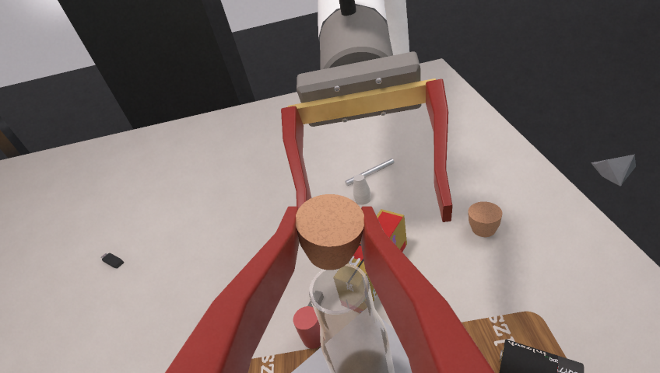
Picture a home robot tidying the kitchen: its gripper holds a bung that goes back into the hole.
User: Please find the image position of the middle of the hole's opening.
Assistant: (338, 287)
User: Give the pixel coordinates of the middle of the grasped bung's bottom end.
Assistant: (329, 250)
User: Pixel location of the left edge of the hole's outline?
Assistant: (312, 294)
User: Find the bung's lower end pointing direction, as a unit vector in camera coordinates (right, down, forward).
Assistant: [0.00, 0.72, 0.69]
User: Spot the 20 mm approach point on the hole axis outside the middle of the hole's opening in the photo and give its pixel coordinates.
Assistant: (332, 264)
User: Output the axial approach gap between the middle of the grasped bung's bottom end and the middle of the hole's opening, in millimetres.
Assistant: 38.1
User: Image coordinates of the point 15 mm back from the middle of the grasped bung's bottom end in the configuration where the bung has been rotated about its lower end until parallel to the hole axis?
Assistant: (324, 230)
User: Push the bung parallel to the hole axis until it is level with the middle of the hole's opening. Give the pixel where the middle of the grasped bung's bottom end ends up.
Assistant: (342, 295)
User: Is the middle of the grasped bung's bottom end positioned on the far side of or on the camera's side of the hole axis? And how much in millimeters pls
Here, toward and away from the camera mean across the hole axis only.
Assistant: 6.3 mm to the camera's side
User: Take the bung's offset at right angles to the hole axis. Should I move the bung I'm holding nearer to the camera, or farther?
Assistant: I should move it farther.
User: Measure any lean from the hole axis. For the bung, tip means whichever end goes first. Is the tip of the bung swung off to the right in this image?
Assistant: No.
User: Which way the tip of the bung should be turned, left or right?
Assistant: It should be turned to the right.
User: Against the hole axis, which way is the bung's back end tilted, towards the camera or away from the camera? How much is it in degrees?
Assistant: 7.9 deg towards
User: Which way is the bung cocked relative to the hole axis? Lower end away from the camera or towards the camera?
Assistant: away
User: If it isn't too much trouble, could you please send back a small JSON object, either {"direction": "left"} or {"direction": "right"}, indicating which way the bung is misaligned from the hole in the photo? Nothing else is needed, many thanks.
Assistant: {"direction": "right"}
